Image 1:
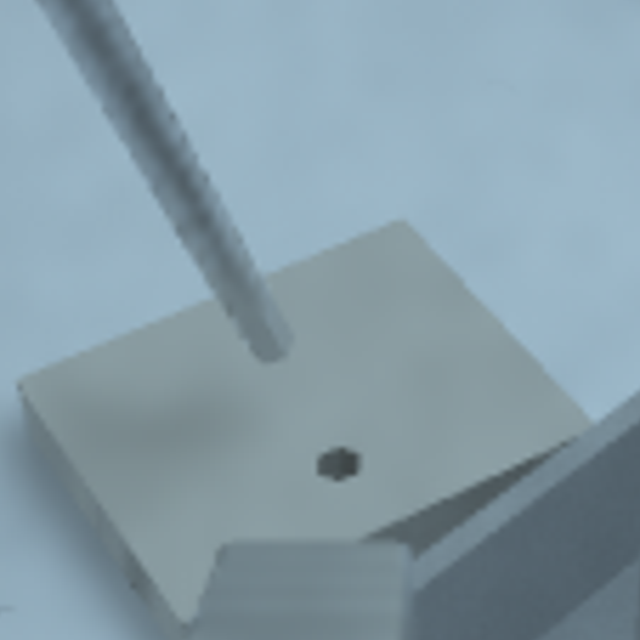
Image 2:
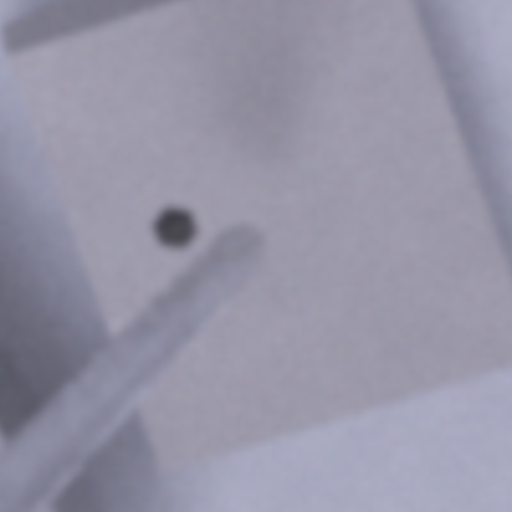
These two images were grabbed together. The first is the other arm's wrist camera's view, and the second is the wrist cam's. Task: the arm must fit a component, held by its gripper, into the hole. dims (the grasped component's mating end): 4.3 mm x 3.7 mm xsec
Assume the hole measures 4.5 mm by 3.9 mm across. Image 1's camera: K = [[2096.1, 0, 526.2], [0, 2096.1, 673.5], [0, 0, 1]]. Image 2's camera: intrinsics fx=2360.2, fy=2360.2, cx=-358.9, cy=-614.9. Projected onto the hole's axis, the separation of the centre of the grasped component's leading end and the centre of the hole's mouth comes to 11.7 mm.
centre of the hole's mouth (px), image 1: (339,464)
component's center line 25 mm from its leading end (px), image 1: (199,216)
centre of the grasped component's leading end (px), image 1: (271,344)
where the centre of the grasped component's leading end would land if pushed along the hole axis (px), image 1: (288,438)
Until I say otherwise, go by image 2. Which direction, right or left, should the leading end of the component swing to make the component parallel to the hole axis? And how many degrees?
18.9 deg left
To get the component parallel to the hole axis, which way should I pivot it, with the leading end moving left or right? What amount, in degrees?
18.9 deg left
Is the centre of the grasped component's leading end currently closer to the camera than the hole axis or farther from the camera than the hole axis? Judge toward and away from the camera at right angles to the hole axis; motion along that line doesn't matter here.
closer
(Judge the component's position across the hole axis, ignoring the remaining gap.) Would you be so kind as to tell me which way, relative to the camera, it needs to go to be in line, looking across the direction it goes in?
Away from the camera
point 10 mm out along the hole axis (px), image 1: (327,384)
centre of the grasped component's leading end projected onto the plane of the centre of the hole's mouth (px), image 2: (223,186)
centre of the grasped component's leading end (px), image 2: (245,244)
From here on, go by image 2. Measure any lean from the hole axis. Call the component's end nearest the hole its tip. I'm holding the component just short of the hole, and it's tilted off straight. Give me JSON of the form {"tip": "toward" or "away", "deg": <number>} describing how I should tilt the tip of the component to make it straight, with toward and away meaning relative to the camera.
{"tip": "toward", "deg": 16.9}
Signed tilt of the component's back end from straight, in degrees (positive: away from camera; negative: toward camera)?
-16.9°
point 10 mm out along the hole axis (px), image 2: (191,279)
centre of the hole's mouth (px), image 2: (175,228)
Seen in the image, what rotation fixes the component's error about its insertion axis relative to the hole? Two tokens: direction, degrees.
anticlockwise 20.8
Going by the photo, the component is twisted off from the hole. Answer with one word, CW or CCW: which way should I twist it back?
CCW
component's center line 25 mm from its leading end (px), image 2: (167,326)
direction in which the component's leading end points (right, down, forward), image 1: [0.11, 0.24, 0.97]
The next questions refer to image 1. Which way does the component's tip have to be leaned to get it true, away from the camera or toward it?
Toward
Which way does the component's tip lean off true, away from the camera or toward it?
Away
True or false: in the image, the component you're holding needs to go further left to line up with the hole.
False
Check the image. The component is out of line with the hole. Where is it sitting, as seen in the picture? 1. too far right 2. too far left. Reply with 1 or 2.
2
